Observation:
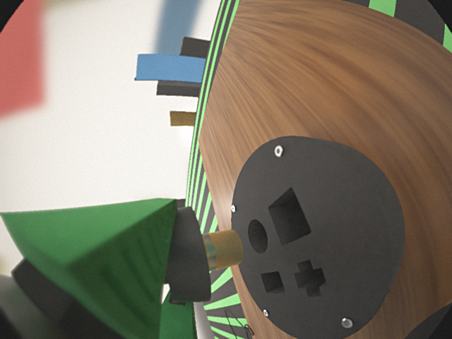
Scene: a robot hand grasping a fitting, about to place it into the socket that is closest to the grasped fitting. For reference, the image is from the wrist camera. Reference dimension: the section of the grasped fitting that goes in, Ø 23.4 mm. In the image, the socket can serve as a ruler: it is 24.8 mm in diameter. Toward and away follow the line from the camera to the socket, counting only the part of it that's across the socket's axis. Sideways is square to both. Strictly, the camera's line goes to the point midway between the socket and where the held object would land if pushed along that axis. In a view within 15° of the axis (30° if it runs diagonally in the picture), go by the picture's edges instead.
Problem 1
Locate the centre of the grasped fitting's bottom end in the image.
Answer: [234, 246]
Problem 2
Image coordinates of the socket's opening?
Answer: [256, 236]
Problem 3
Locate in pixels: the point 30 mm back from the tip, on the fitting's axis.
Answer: [187, 255]
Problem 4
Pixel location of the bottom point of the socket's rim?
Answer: [261, 254]
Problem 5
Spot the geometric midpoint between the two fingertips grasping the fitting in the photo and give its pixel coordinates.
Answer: [176, 246]
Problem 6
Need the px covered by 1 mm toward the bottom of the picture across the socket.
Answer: 1.4
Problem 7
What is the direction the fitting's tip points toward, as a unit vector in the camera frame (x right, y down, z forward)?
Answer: [0.92, -0.02, 0.39]
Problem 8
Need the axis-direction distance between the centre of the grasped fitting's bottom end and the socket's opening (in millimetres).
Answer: 17.4 mm
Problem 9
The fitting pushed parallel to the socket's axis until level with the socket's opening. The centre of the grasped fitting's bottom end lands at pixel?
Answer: [258, 240]
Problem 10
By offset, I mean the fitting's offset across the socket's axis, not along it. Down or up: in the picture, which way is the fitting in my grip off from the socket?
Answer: down
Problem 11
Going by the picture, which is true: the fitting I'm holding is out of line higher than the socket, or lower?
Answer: lower
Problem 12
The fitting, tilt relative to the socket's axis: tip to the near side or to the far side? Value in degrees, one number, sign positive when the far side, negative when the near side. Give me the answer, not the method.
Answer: 1
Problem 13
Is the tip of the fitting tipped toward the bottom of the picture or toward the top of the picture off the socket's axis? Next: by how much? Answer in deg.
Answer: 0°
